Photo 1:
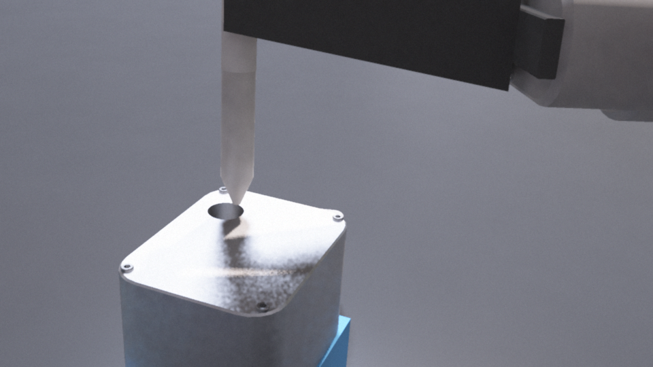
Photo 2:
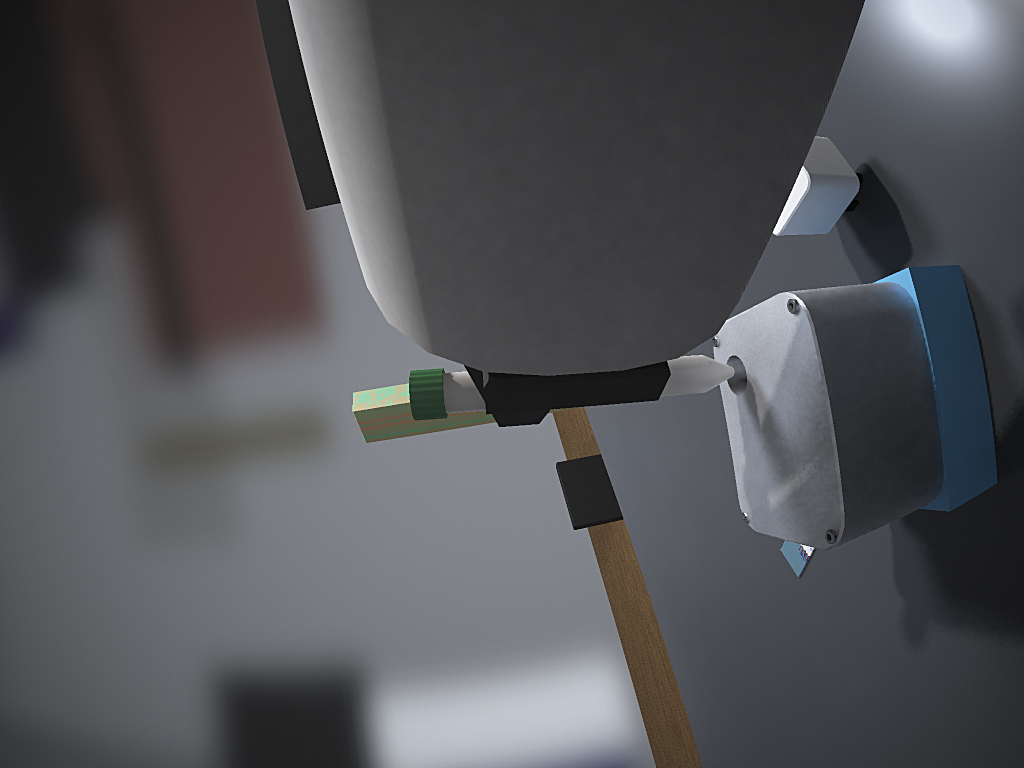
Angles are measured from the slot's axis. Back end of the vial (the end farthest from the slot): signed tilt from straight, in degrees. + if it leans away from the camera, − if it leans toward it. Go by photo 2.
3°
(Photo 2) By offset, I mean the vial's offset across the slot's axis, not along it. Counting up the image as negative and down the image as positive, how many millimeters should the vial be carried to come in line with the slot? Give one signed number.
+2 mm
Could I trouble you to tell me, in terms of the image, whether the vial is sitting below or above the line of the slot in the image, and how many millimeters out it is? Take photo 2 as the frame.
Above, 2 mm
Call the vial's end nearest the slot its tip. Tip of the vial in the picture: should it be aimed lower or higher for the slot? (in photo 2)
higher
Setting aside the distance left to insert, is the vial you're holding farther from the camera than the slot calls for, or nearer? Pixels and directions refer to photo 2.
Nearer
